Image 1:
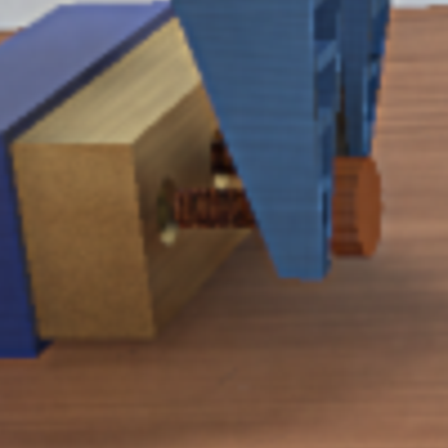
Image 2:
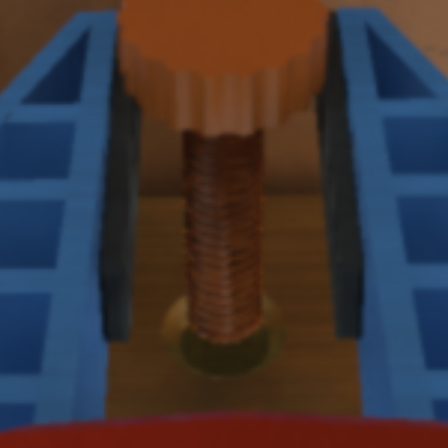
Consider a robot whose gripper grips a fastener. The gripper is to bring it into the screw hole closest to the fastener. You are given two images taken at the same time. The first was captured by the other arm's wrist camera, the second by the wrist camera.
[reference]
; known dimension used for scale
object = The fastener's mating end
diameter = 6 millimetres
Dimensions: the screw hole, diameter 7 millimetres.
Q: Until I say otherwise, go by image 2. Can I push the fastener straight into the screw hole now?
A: Yes. It's lined up and straight, so slide it straight in.
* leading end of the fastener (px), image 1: (179, 207)
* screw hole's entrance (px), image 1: (168, 210)
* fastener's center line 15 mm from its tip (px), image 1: (278, 207)
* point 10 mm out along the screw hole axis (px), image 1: (233, 210)
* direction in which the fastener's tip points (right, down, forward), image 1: [-0.96, -0.04, 0.28]
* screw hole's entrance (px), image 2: (224, 330)
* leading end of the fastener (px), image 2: (224, 316)
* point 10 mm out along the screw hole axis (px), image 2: (222, 232)
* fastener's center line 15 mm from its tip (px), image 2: (223, 165)
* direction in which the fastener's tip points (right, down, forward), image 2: [0.01, 0.86, 0.51]
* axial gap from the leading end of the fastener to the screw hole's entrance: 1.8 mm
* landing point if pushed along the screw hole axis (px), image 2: (224, 333)
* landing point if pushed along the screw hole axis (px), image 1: (167, 207)
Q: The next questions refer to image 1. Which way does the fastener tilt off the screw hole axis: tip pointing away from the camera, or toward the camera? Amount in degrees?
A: 1 degree away
